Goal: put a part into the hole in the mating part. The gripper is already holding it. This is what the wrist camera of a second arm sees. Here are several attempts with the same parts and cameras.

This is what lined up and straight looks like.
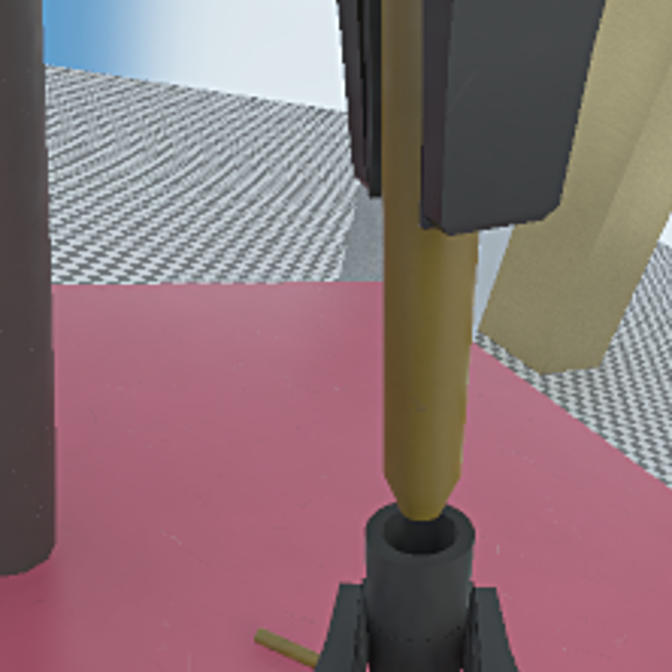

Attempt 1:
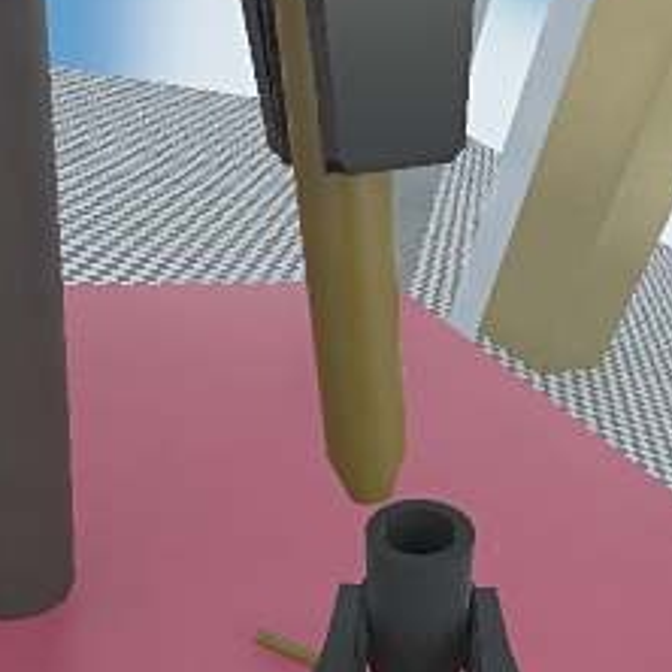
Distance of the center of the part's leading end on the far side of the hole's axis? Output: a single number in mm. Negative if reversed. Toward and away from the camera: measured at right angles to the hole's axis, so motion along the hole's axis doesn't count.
-2

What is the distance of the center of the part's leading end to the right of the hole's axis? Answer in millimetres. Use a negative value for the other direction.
-6

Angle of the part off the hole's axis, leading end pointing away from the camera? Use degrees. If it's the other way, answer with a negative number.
-7

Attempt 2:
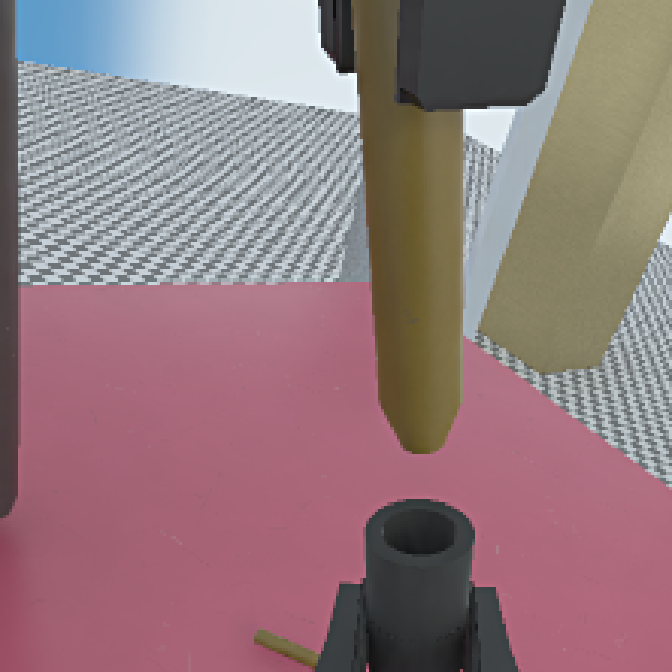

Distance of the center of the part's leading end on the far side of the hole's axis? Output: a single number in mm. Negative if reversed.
0

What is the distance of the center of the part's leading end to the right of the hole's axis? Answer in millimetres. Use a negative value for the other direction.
0

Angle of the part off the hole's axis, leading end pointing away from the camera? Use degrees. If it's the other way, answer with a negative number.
-2

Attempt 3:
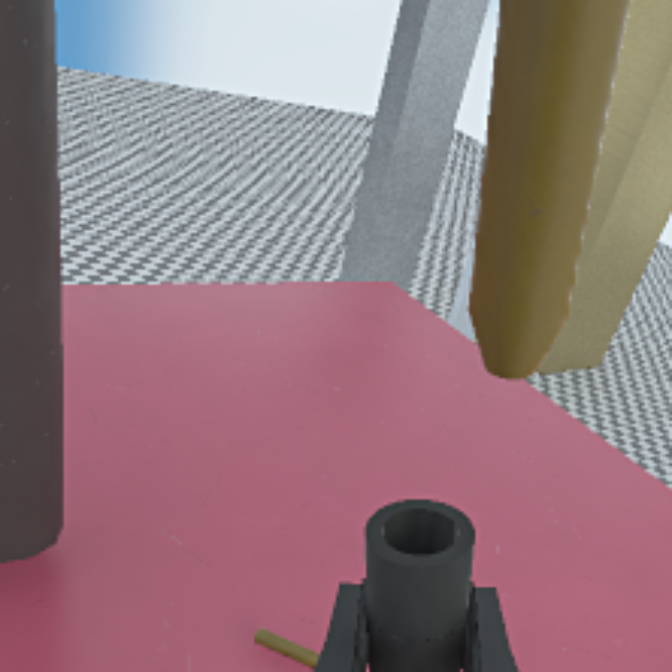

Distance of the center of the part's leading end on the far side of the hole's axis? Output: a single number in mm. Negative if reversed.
-5

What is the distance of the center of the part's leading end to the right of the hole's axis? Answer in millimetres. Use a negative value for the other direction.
9

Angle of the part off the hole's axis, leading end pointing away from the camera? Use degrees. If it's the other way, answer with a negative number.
3

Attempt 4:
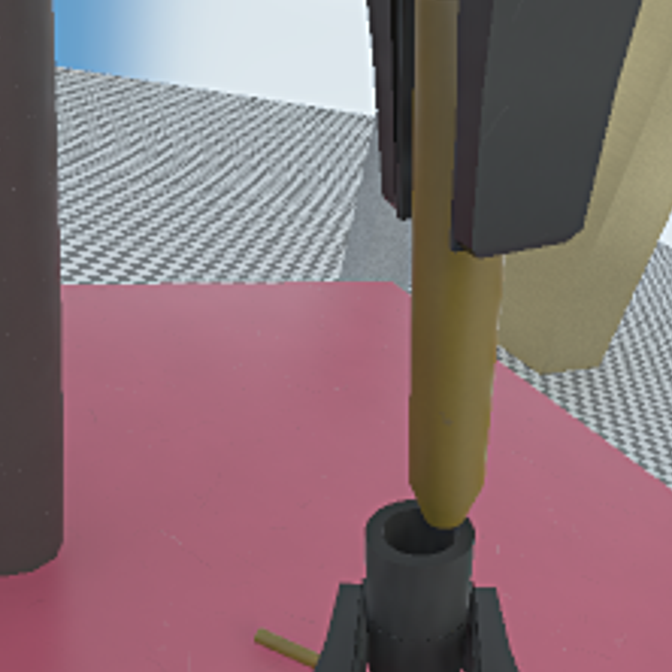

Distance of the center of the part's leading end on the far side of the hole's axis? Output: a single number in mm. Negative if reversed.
2

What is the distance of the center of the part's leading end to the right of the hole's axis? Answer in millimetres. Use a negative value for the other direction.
3

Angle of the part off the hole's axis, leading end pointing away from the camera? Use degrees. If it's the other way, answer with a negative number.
0

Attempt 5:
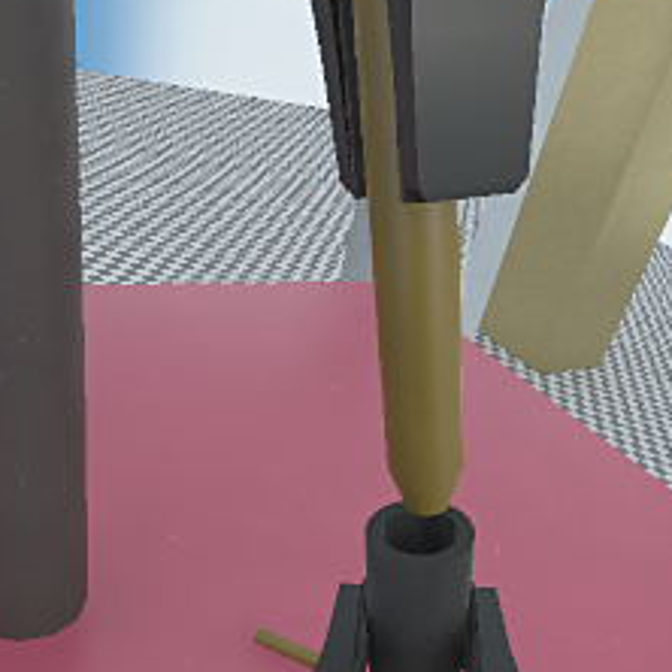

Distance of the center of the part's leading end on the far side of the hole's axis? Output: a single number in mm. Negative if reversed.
1

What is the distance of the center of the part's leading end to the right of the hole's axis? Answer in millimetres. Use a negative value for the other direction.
1

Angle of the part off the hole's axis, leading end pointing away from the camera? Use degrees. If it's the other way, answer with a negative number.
-11

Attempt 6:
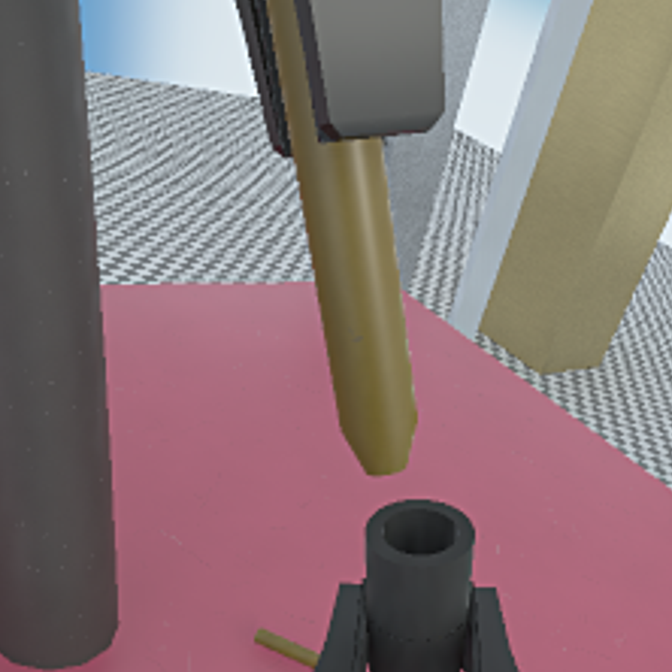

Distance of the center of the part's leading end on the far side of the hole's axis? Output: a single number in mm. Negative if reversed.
2

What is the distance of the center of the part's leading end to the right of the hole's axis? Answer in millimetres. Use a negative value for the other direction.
-4

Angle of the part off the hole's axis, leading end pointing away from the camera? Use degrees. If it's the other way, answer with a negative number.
-17

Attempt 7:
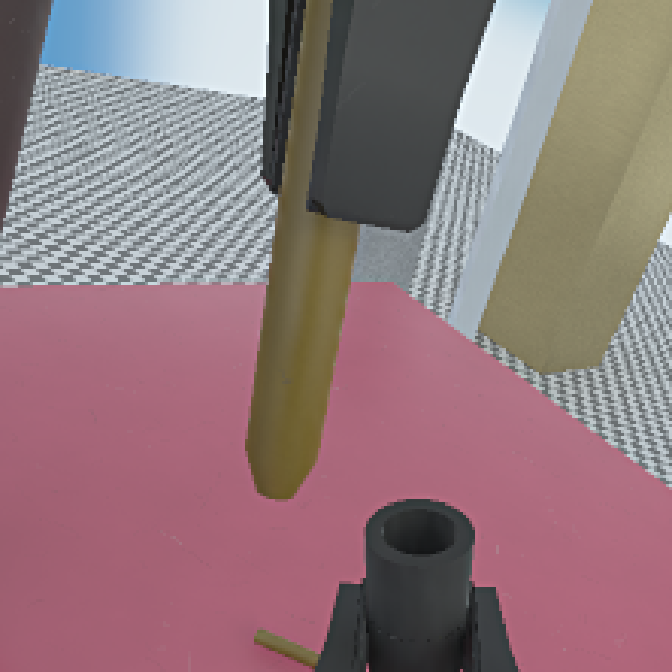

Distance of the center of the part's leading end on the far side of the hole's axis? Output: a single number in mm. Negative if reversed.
8

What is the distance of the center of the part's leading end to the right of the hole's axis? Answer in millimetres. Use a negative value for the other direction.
-18

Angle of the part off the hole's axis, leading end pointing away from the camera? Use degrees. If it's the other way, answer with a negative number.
-11
